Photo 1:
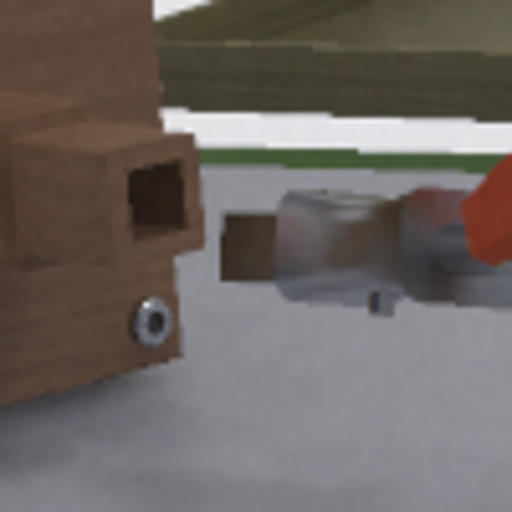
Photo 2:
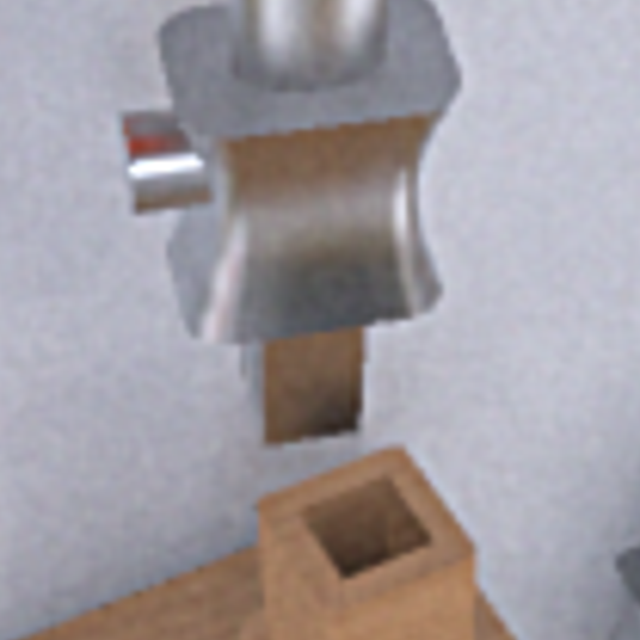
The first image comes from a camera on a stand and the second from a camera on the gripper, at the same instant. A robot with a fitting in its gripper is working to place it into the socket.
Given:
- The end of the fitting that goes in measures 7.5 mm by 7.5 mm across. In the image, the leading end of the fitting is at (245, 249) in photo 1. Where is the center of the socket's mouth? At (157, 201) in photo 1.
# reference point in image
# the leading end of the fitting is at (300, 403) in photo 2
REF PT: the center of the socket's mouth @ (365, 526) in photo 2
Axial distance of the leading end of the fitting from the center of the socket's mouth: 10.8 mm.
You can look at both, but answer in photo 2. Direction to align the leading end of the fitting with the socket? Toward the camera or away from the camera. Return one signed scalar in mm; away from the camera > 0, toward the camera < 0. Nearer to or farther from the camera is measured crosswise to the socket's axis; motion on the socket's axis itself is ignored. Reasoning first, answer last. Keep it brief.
Photo 2: tip at (300, 403), socket at (365, 526)
Photo 1: tip at (245, 249), socket at (157, 201)
Let g be the gap along the axis, d the offset away from photo 2's camera, and s the offset to the right in photo 2
s ≈ -4.5 mm
In photo 2 it looks 9.3 mm out along the axis: 0.65 g + 0.76 d + 0.01 s = 9.3
In photo 1 it looks 3.8 mm across the axis (down is positive): 0.99 d - 0.14 s = 3.8
Solving: g = 10.6 mm, d = 3.2 mm
So: -3.2
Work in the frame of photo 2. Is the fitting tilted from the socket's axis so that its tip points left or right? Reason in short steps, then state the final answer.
Tip at (300, 403)
30 mm back along its center line: (307, 116)
If it were straight, that would be at (283, 88)
The difference has a component of 23.9 px right
At about 15.4 px/mm, that's 23.9 / 15.4 = 1.6 mm
Its rear end leans asin(1.6 / 30) = 3° that way, so its tip points left
So: Left
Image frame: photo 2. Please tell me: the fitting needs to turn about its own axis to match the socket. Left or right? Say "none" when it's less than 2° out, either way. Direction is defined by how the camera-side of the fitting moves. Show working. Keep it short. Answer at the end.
Across its tip, its midline runs from (251, 410) to (349, 395)
Matched to the socket, that would run from (255, 420) to (345, 386)
So it's rolled about 15° left
So: Right
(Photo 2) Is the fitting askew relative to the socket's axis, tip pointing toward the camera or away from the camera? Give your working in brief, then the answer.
Tip at (300, 403)
30 mm back along its center line: (307, 116)
If it were straight, that would be at (283, 88)
The difference has a component of 26.6 px toward the camera
At about 9.77 px/mm, that's 26.6 / 9.77 = 2.7 mm
Its rear end leans asin(2.7 / 30) = 5° that way, so its tip points away from the camera
So: Away
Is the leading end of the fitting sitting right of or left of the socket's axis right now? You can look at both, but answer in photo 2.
Left
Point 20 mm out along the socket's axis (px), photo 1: (281, 218)
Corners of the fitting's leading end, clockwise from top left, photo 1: (221, 212), (273, 217), (270, 285), (218, 281)
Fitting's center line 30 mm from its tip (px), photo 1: (433, 248)
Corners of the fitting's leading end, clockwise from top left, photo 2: (242, 372), (339, 358), (360, 434), (261, 449)
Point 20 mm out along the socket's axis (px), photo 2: (360, 344)
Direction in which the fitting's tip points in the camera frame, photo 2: [-0.07, 0.63, 0.77]
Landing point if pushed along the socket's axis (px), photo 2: (306, 498)
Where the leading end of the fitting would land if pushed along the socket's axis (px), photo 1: (179, 239)
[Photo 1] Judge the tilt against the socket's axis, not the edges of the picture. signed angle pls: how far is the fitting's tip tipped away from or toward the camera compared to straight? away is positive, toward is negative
+2°
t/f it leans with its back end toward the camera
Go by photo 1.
true
